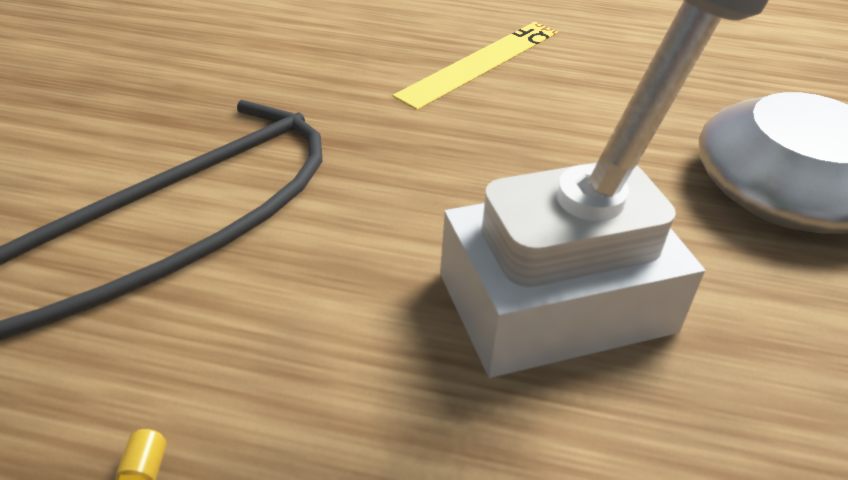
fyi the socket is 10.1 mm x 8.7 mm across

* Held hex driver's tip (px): x=603, y=187
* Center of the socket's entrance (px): x=594, y=185
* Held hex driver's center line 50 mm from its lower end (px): x=695, y=22
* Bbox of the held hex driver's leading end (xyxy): [590, 178, 616, 196]
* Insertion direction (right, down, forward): [-0.04, 0.74, 0.67]
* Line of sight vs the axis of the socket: 54 degrees
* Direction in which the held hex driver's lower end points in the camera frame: [-0.30, 0.74, 0.60]
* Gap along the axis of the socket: 2.9 mm
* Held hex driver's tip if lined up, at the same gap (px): x=595, y=177
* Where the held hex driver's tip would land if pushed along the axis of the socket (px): x=601, y=195
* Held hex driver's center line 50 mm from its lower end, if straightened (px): x=646, y=19
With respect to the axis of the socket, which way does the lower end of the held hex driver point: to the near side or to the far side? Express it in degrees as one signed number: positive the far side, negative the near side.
-8
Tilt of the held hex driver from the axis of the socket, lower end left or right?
Left
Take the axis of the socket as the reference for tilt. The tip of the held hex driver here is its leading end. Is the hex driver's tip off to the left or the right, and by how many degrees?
The left, 13°
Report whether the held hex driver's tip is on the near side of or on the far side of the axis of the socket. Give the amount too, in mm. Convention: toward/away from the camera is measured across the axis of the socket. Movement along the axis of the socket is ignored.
Near side, 4.0 mm
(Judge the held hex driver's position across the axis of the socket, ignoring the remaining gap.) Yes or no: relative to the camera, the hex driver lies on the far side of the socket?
No
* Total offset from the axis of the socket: 4.7 mm
